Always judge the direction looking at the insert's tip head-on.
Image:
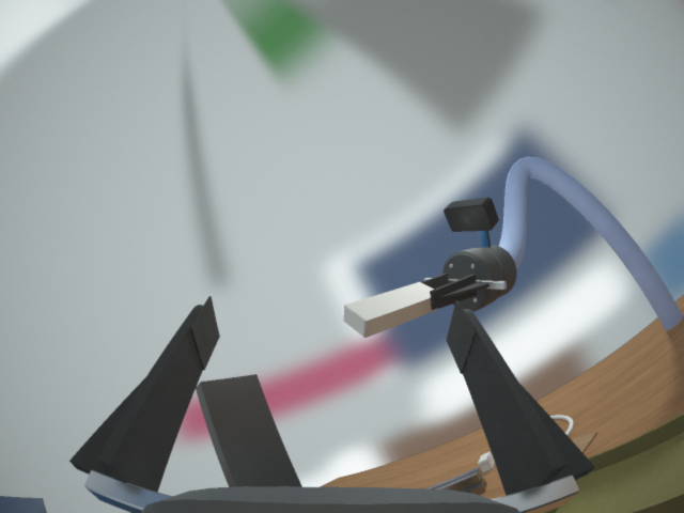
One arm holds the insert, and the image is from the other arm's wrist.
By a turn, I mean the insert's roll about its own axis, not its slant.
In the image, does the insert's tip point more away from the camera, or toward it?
Toward

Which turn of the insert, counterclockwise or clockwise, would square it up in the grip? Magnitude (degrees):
Counterclockwise, 19 deg
